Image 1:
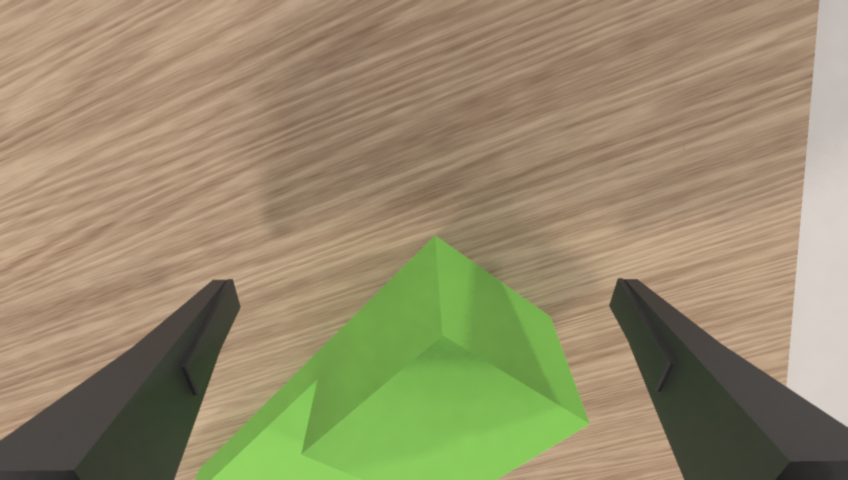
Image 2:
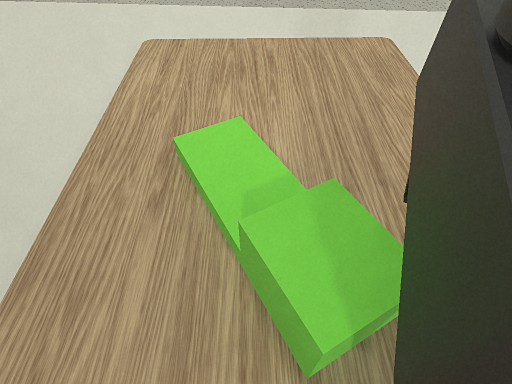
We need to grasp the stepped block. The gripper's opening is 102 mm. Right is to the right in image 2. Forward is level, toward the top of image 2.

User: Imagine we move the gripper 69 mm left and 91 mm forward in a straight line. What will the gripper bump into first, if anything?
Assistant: The stepped block
